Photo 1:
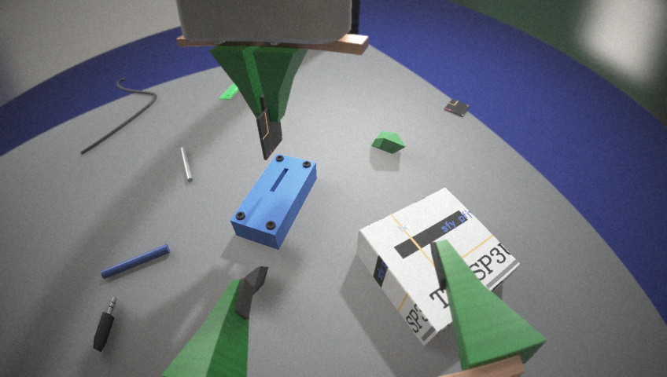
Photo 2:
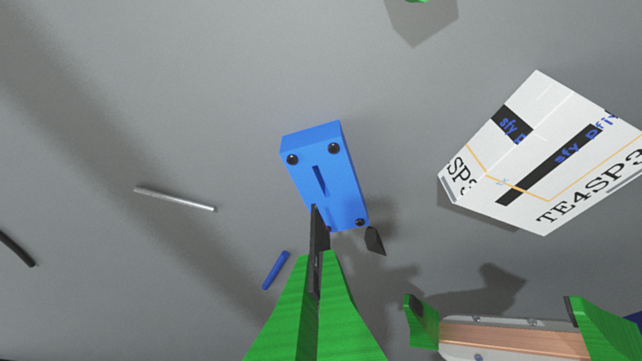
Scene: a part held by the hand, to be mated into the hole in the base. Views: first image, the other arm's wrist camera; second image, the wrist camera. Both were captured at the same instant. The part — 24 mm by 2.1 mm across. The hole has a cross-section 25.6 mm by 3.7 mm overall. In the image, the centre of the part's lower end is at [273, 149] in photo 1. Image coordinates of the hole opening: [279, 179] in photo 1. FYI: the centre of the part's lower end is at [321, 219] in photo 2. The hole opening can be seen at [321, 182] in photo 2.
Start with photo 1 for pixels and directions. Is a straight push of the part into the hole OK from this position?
Yes. It's lined up and straight, so guide it straight in.
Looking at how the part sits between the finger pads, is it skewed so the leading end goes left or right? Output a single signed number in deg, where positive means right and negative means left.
0.1
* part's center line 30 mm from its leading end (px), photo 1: [267, 111]
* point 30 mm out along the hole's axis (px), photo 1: [273, 147]
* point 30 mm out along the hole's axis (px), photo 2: [322, 221]
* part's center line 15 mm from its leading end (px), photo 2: [321, 243]
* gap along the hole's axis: 28.3 mm
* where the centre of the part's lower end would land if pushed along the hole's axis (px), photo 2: [320, 182]
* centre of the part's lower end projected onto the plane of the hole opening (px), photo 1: [278, 179]
